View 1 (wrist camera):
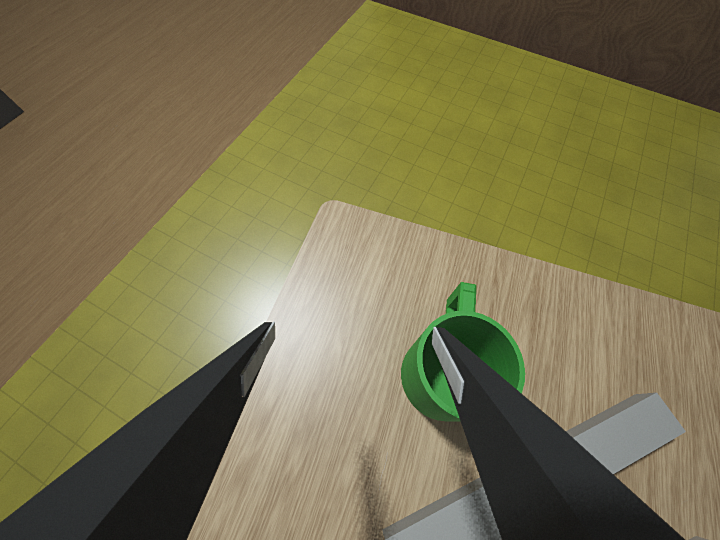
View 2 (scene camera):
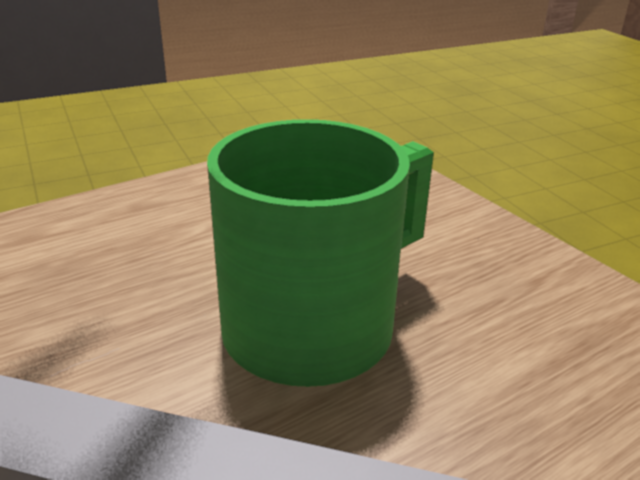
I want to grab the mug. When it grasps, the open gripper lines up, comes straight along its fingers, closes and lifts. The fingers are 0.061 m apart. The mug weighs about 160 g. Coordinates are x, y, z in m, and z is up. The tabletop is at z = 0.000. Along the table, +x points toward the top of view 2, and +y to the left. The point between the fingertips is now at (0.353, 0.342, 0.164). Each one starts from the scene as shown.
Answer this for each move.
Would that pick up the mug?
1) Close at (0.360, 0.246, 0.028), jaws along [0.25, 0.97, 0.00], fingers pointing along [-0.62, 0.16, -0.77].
No
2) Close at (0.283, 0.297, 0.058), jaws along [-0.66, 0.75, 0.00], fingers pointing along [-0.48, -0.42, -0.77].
Yes
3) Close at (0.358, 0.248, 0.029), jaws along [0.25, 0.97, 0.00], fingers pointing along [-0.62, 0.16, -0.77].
No
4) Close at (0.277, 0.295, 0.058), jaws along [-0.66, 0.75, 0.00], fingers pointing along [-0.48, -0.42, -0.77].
Yes
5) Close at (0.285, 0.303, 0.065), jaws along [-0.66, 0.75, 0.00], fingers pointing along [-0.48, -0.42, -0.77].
Yes
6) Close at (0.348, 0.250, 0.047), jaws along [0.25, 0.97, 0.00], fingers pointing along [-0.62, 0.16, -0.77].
Yes
